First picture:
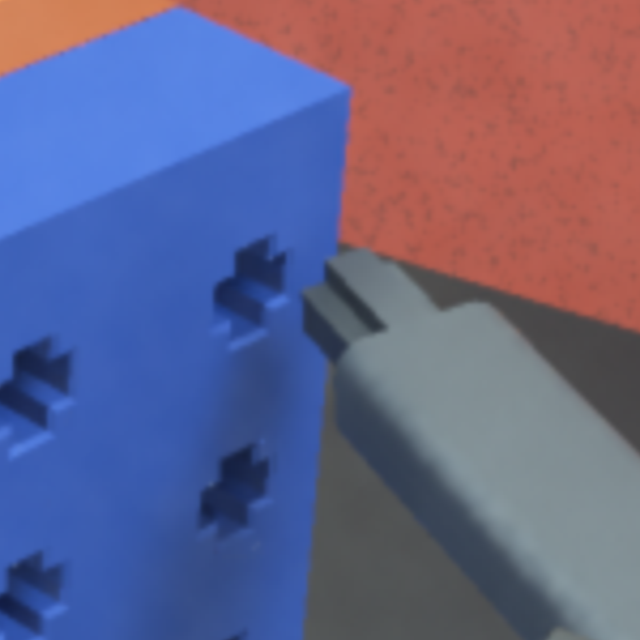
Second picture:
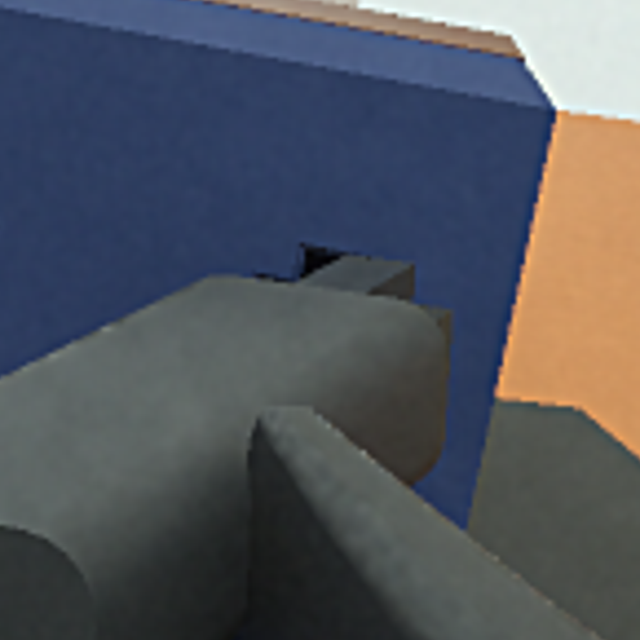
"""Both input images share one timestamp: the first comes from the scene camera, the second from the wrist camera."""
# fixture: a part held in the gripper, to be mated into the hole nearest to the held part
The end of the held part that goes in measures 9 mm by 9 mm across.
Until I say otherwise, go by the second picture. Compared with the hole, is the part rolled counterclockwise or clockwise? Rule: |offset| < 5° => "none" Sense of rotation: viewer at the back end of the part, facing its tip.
counterclockwise
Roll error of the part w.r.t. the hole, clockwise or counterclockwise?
counterclockwise
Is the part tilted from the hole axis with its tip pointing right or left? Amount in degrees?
20.2° right
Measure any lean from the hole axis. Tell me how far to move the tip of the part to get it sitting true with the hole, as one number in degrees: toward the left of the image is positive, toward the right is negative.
20.2°
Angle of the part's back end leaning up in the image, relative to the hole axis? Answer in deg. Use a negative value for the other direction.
+1.3
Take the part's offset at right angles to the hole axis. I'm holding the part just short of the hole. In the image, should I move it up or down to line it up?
down
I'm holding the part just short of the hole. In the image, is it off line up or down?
up
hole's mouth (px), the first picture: (253, 292)
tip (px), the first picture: (346, 294)
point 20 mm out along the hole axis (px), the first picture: (422, 380)
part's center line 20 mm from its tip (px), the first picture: (456, 412)
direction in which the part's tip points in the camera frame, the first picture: [-0.42, -0.58, 0.69]
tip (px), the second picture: (379, 331)
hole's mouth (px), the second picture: (326, 329)
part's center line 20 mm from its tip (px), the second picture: (262, 406)
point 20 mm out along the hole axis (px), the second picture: (334, 419)
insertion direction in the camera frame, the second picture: [0.16, -0.15, 0.98]
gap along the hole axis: 8.7 mm
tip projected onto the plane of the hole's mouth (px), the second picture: (373, 296)
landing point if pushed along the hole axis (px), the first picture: (273, 257)
